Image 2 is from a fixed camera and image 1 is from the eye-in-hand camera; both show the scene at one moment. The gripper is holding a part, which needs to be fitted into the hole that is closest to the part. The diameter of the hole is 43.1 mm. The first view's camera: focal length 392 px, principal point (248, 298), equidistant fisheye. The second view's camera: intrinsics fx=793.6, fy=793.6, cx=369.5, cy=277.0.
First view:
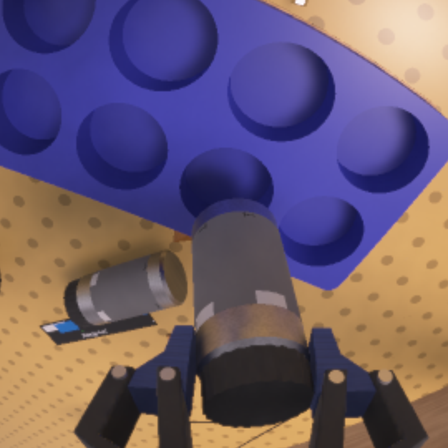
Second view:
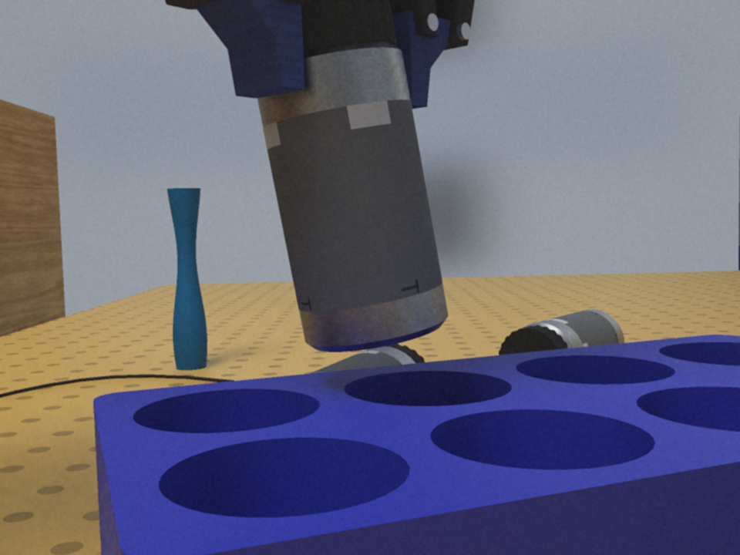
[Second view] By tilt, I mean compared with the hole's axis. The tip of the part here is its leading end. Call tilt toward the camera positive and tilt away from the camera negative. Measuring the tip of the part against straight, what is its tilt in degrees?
-3°

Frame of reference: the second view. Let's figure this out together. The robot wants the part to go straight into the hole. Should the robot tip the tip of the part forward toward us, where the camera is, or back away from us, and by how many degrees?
Forward toward us, 3 degrees.

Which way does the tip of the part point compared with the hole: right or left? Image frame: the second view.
Right

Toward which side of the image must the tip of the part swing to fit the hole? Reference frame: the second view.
Left

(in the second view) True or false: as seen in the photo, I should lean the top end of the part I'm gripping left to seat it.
False

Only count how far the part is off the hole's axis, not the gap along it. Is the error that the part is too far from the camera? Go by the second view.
Yes

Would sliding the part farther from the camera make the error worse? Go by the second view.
Yes

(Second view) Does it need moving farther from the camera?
No.

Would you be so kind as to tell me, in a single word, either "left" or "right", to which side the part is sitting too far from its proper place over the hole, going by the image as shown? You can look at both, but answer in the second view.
left

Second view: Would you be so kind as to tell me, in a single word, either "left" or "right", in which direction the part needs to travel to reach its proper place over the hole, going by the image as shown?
right
